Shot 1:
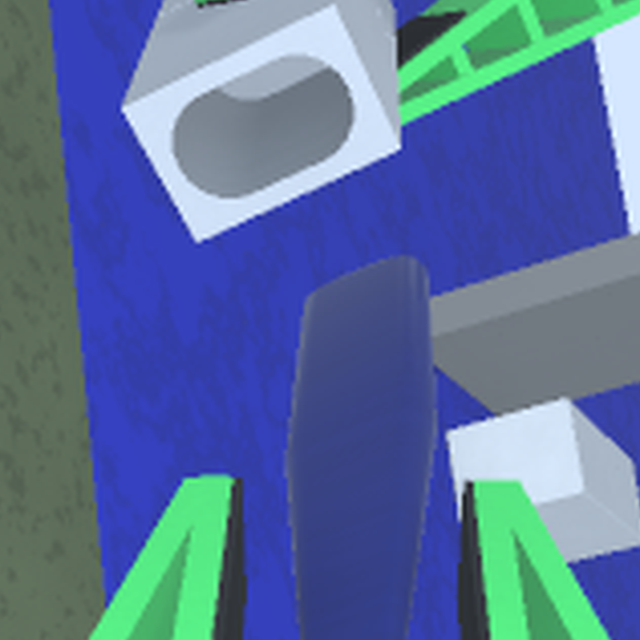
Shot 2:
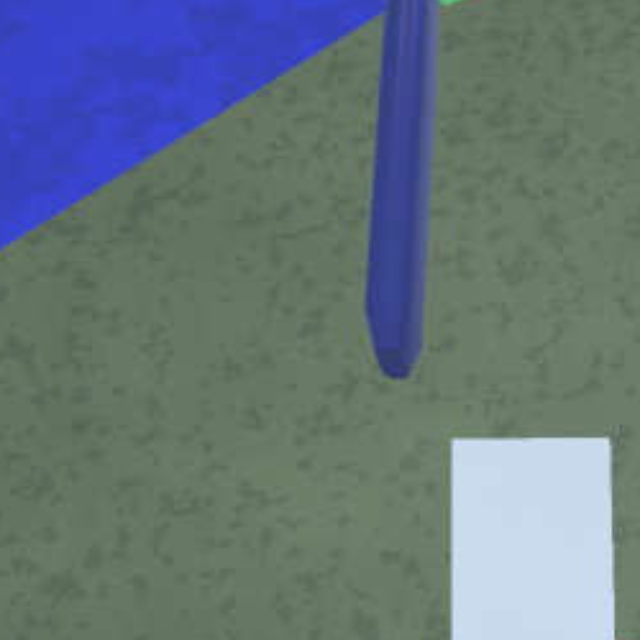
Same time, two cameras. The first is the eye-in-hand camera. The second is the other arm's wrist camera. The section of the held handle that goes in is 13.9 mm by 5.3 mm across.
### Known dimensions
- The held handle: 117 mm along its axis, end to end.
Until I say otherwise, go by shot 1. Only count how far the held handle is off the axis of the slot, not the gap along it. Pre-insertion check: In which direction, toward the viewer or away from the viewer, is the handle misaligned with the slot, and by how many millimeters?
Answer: Away from the viewer, 11 mm

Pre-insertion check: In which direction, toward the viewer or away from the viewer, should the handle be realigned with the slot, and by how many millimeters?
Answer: Toward the viewer, 11 mm

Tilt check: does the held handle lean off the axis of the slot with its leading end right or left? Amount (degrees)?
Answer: Right, 1°

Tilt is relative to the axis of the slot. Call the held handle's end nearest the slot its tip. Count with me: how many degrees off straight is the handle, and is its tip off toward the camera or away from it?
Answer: 3 degrees, away from the camera.

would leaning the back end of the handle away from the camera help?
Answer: yes

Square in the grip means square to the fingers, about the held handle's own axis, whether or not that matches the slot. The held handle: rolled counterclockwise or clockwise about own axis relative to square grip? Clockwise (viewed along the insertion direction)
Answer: Counterclockwise

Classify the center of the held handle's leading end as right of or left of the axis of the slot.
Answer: Right
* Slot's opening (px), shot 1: x=262, y=128
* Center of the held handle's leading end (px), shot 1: x=366, y=281
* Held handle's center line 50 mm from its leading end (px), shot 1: x=359, y=503
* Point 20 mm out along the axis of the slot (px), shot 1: x=251, y=195
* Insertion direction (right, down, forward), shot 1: [0.00, -0.58, 0.82]
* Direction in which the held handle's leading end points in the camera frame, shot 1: [0.01, -0.53, 0.85]
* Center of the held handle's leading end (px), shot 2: x=392, y=363
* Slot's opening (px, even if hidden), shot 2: x=531, y=479
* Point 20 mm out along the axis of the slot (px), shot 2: x=529, y=324
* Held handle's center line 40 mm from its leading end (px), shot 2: x=411, y=53
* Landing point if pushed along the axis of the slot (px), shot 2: x=391, y=466
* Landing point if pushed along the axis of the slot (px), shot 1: x=366, y=236
